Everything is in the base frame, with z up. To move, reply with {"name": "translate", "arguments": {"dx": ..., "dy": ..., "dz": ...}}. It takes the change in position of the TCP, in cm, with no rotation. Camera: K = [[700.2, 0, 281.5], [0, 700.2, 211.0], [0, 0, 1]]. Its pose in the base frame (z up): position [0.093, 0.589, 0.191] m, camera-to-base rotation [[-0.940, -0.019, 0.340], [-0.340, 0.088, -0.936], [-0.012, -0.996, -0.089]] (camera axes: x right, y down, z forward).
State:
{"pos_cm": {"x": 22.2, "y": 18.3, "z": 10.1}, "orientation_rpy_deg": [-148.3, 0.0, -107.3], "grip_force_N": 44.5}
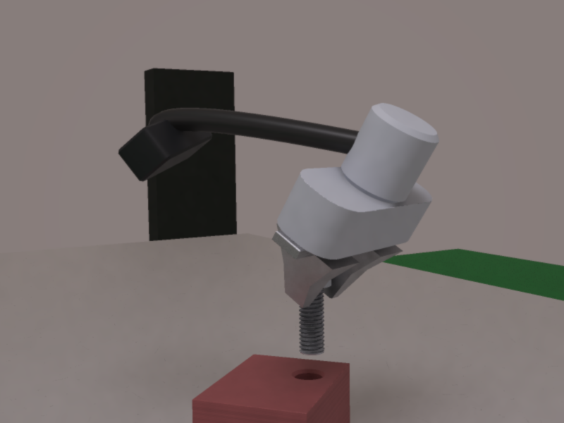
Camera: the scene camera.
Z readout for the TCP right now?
10.1
